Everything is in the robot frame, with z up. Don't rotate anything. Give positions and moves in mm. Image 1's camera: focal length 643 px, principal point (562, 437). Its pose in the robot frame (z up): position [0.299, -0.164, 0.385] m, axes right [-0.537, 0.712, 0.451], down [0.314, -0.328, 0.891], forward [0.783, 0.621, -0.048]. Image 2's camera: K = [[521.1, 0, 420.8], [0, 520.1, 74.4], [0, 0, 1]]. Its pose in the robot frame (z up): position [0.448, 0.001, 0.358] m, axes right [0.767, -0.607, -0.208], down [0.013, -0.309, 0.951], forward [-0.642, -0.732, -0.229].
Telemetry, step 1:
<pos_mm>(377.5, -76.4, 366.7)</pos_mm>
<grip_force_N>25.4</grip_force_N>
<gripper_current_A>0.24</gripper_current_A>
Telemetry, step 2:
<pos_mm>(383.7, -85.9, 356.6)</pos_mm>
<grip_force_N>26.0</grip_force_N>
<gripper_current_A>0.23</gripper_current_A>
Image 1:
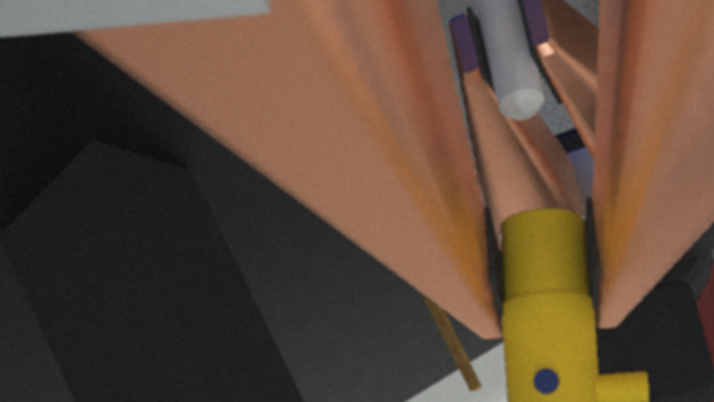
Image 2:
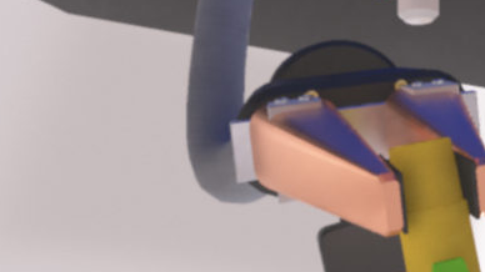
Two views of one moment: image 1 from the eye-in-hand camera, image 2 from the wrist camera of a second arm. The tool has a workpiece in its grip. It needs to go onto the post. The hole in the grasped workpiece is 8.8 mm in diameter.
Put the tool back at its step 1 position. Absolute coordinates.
(377.5, -76.4, 366.7)
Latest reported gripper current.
0.23 A
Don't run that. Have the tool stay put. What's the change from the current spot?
(0.0, 0.0, 0.0)
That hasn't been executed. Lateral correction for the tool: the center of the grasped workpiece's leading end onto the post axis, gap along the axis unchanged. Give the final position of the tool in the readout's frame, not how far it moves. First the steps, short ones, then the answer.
Now at (383.7, -85.9, 356.6)
Move by (6.5, 6.9, 0.5)
x: 383.7 + 6.5 = 390.2
y: -85.9 + 6.9 = -79.0
z: 356.6 + 0.5 = 357.1
=> (390.2, -79.0, 357.1)
